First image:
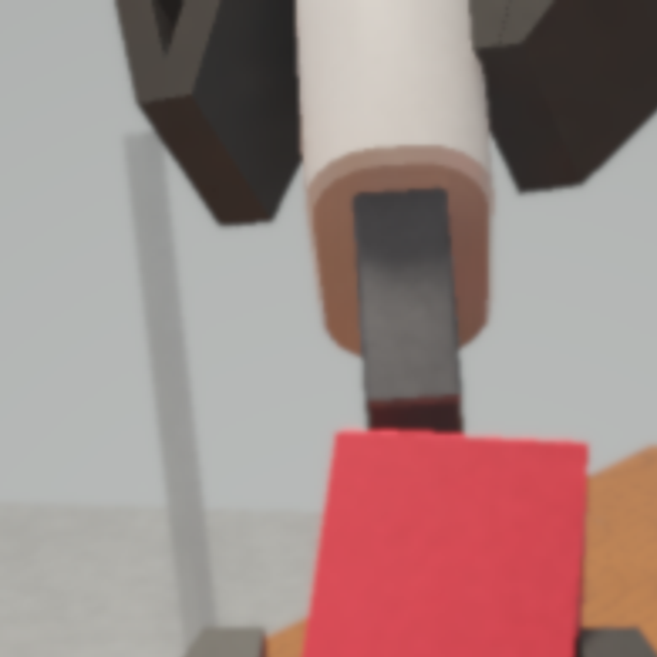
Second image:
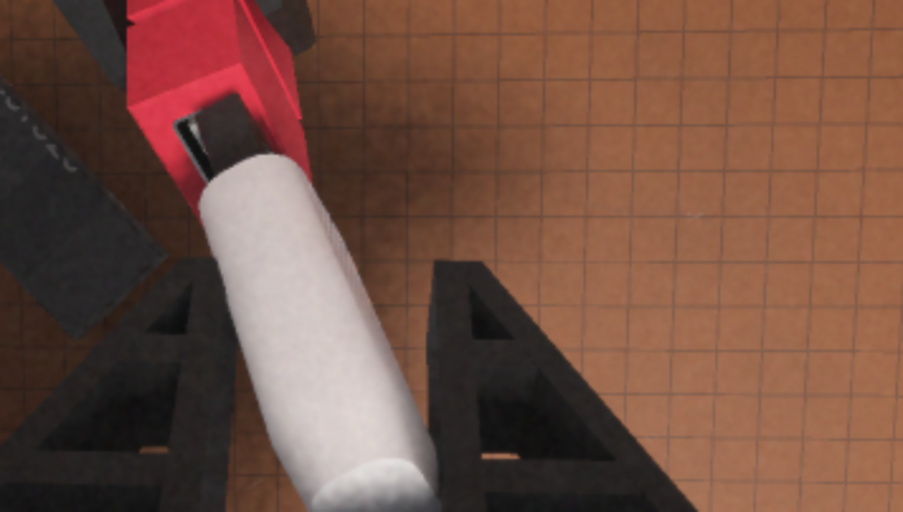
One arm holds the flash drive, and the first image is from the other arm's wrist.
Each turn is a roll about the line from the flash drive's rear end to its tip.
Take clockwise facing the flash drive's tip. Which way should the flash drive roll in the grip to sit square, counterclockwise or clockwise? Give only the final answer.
counterclockwise
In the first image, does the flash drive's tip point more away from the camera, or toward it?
toward
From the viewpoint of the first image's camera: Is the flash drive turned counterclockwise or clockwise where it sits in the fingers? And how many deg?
24° clockwise
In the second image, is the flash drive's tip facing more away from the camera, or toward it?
away
